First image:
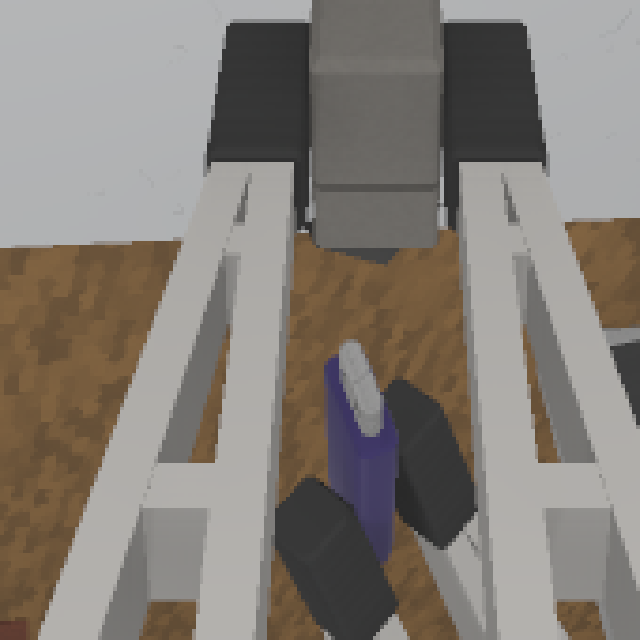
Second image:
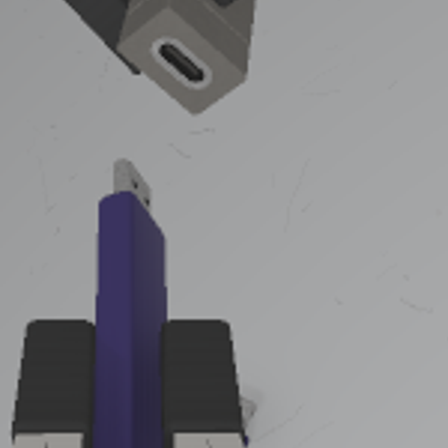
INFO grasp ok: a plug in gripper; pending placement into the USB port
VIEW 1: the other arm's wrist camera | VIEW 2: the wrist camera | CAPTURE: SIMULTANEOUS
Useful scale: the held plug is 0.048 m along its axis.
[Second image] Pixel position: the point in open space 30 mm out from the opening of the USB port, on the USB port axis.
(156, 193)
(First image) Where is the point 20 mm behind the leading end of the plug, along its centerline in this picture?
(360, 443)
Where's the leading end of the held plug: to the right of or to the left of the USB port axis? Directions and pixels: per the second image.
Left
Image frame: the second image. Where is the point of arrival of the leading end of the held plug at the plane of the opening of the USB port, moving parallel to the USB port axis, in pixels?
(159, 56)
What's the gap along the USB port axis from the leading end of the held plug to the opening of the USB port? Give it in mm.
28.2 mm
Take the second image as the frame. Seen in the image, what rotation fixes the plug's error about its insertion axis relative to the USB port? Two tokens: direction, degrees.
anticlockwise 22
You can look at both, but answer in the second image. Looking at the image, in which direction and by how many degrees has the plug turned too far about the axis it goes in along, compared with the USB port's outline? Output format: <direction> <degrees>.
clockwise 22
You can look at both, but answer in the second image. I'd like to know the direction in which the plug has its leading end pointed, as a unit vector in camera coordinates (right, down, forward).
[-0.01, -0.71, 0.70]
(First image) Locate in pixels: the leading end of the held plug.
(360, 375)
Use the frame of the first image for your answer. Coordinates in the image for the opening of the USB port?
(376, 174)
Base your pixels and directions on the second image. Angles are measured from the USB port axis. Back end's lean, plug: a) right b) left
a
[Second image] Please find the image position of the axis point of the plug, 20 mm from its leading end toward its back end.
(132, 301)
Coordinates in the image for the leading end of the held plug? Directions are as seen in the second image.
(132, 176)
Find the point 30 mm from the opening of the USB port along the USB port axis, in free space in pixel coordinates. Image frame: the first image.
(376, 358)
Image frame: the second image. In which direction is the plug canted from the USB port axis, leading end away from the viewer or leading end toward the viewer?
Toward
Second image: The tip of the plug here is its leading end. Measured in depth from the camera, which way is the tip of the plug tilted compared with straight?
Toward the camera
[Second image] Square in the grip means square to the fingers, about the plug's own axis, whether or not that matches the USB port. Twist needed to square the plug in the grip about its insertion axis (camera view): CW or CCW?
CW
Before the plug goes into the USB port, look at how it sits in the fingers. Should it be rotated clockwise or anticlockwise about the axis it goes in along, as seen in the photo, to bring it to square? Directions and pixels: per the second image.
It should be rotated clockwise.
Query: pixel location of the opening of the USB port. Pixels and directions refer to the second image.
(181, 63)
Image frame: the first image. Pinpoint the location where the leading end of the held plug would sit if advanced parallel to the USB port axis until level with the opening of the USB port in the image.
(359, 200)
